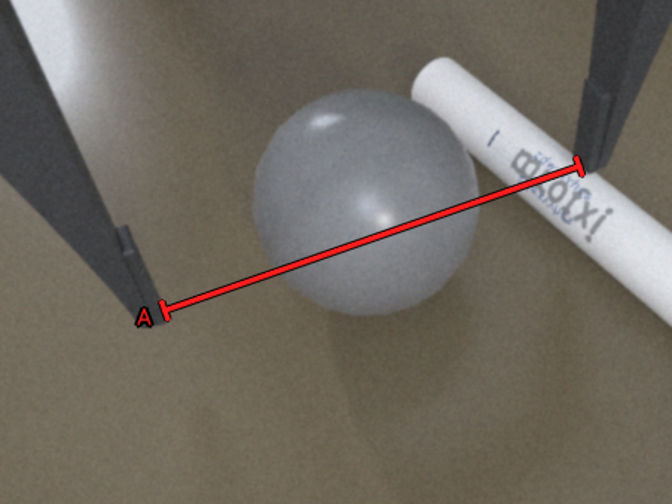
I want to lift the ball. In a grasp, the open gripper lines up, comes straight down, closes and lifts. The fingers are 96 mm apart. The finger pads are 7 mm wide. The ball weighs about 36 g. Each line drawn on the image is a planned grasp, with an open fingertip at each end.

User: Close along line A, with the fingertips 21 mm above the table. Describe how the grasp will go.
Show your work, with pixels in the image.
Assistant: Open fingertips: (164, 310) and (579, 166)
Way in: clear.
The fingers overlap it by 27 mm from their tips.
Width at the pads: 47 mm
Once gripped, the pads press on it about 10° from head-on.
Weight: about 36 g
Center of mass: (367, 203), 7 mm horizontally from the middle of where it's gripped
The pads can hold that.
Answer: It's held firmly, and lifts cleanly.
